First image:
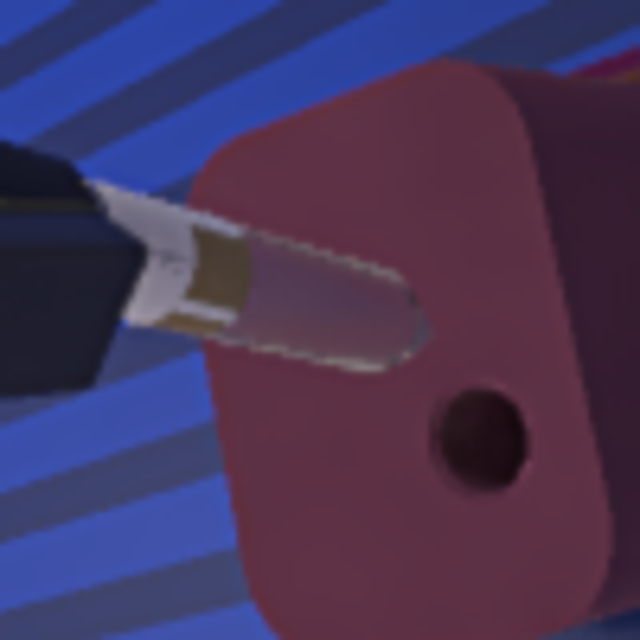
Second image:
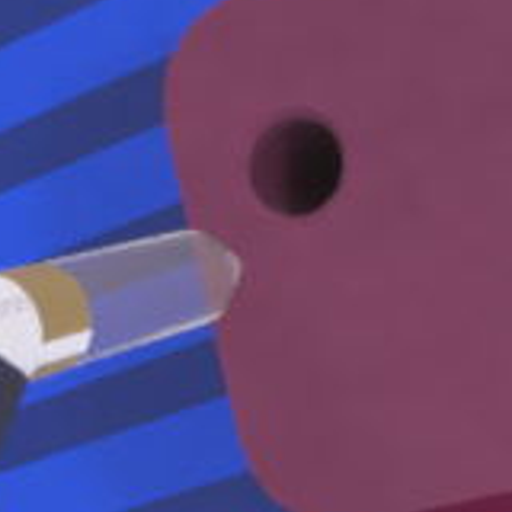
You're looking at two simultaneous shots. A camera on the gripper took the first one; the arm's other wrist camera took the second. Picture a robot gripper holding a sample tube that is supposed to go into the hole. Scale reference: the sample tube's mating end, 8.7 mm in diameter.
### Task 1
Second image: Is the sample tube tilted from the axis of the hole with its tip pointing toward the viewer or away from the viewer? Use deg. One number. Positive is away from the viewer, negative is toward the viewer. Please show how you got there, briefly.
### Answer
Tip at (231, 266)
30 mm back along its center line: (54, 315)
If it were straight, that would be at (82, 247)
The difference has a component of 17.7 px away from the viewer
At about 11.18 px/mm, that's 17.7 / 11.18 = 1.6 mm
Its back end leans asin(1.6 / 30) = 3° that way, so its tip points toward the viewer
Final answer: -3

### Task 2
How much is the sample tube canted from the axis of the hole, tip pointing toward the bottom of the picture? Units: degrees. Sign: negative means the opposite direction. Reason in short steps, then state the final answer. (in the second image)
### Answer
Tip at (231, 266)
30 mm back along its center line: (54, 315)
If it were straight, that would be at (82, 247)
The difference has a component of 73.9 px toward the bottom of the picture
At about 12.66 px/mm, that's 73.9 / 12.66 = 5.8 mm
Its back end leans asin(5.8 / 30) = 11° that way, so its tip points toward the top of the picture
Final answer: -11
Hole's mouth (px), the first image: (478, 440)
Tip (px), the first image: (422, 332)
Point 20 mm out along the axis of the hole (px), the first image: (342, 460)
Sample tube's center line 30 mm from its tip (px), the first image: (216, 279)
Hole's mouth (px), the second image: (291, 165)
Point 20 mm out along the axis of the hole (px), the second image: (212, 142)
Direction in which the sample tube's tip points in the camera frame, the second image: [0.52, -0.19, 0.83]
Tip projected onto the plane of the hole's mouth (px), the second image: (274, 272)
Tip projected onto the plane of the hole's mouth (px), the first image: (494, 327)

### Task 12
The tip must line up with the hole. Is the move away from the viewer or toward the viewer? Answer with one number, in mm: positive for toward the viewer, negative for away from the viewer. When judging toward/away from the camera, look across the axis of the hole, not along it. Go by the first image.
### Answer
-3.4

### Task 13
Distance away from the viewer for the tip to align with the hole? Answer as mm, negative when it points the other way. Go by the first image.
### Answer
3.4
